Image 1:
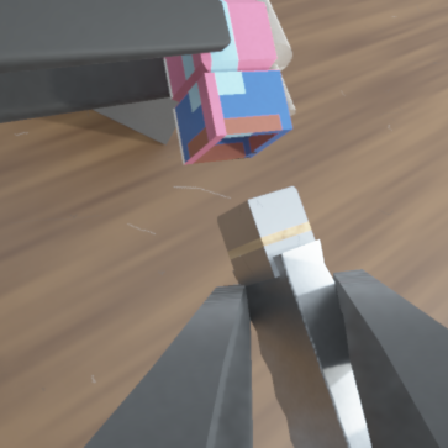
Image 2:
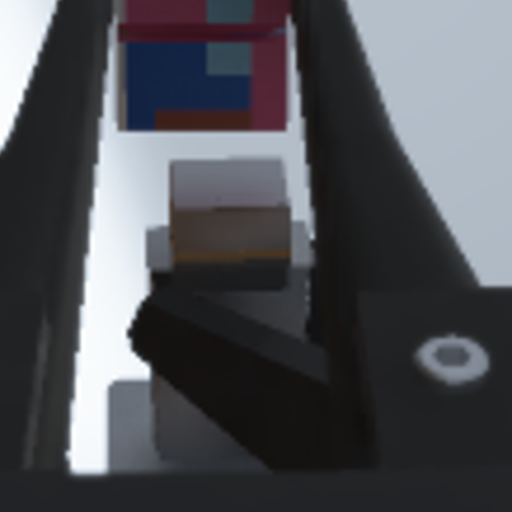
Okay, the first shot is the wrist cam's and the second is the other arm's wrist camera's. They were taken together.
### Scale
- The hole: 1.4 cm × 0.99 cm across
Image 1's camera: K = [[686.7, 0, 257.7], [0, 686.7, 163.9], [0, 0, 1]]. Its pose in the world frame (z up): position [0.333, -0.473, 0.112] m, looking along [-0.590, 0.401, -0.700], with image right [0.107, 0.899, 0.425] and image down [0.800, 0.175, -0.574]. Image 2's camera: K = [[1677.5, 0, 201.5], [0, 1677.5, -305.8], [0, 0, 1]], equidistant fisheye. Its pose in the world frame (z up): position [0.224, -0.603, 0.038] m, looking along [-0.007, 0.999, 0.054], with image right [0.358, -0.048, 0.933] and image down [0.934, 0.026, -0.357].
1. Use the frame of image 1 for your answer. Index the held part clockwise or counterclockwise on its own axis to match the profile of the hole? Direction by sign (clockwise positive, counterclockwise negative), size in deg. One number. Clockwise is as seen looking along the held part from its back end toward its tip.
-3
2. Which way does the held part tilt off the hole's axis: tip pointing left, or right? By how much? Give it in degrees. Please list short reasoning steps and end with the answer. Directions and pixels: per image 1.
Tip at (254, 201)
30 mm back along its center line: (318, 383)
If it were straight, that would be at (292, 392)
The difference has a component of 27.2 px right
At about 6.49 px/mm, that's 27.2 / 6.49 = 4.2 mm
Its back end leans asin(4.2 / 30) = 8° that way, so its tip points left
So: Left, 8°
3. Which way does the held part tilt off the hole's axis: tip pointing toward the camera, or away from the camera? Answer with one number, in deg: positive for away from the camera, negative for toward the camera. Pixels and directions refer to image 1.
-3
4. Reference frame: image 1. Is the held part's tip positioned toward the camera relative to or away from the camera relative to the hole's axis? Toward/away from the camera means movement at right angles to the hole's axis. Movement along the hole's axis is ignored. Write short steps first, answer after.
Image 1: tip at (254, 201), hole at (235, 147)
Image 2: tip at (228, 182), hole at (201, 101)
Let g be the gap along the axis, d the offset away from image 1's camera, and s the offset to the right in image 1
s ≈ 1.2 mm
In image 1 it looks 9.1 mm out along the axis: 0.98 g + 0.22 d = 9.1
In image 2 it looks 2.9 mm across the axis (right is positive): -0.91 d + 0.42 s = 2.9
Solving: g = 9.9 mm, d = -2.6 mm
So: Toward
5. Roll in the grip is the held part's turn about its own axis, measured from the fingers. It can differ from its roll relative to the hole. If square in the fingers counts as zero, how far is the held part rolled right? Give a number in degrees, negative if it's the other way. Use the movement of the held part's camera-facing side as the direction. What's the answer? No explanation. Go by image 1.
29
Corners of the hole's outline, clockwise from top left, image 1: (195, 161), (222, 137), (279, 132), (246, 156)
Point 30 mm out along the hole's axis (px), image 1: (271, 328)
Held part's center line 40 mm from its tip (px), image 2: (227, 430)
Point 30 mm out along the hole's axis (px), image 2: (201, 332)
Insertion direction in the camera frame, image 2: [0.00, -0.97, -0.25]
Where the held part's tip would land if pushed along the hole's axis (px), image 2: (229, 101)
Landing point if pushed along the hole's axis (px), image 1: (242, 142)
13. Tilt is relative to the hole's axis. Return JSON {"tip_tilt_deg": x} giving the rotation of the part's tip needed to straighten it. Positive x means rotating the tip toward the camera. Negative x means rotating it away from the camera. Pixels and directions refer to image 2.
{"tip_tilt_deg": -9}
